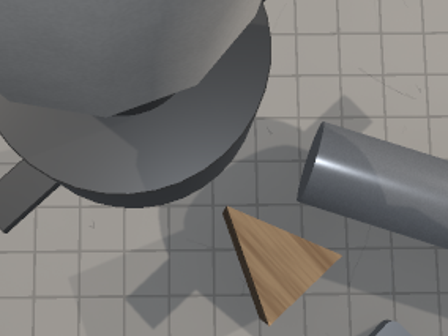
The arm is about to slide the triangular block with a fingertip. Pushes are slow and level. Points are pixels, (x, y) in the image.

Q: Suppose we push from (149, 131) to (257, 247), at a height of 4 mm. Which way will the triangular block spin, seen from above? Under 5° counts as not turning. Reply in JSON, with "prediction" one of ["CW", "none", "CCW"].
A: {"prediction": "none"}
